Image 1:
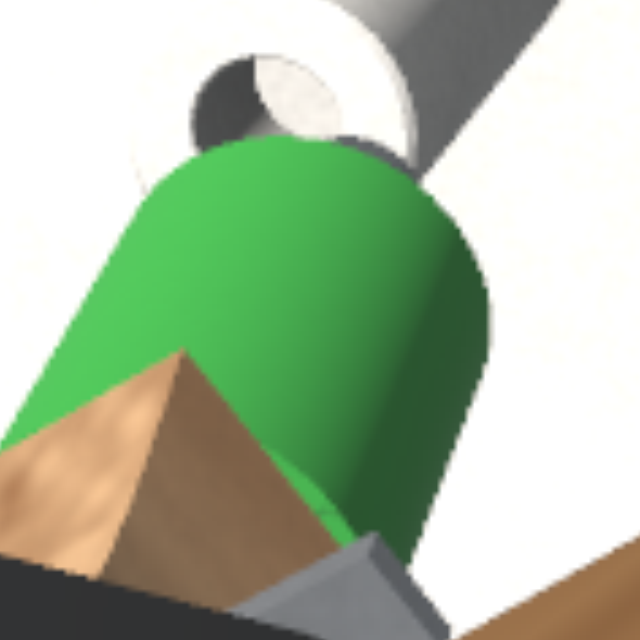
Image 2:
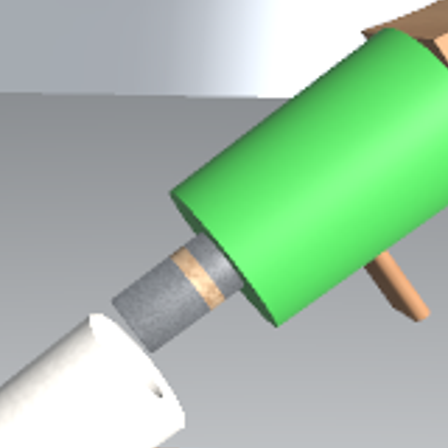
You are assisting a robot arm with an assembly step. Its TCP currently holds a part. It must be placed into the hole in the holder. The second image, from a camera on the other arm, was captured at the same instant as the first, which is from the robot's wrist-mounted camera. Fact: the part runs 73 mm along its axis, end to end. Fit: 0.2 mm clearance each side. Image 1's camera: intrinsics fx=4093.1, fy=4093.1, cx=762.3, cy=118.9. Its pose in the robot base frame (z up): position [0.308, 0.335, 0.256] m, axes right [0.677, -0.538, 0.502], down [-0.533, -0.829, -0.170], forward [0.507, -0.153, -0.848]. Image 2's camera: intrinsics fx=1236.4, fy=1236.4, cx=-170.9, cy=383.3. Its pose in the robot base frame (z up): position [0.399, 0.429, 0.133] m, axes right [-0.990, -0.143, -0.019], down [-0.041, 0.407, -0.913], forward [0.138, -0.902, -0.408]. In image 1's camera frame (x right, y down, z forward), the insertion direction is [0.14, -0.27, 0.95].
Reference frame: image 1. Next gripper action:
Tilt the part's tail end 10° up in the image, pivoting on its tip. Shift the part 4.3 mm left and 2.6 mm up in the image. Then guide it straight in.
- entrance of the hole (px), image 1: (267, 132)
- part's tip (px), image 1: (355, 198)
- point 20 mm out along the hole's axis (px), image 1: (140, 266)
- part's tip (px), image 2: (130, 327)
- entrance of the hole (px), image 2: (140, 367)
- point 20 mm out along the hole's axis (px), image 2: (320, 231)
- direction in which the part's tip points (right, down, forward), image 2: [-0.77, 0.60, 0.22]
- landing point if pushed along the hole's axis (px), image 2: (121, 334)
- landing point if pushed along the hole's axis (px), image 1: (361, 191)
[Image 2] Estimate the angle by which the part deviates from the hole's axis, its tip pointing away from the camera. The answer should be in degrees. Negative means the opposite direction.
-10
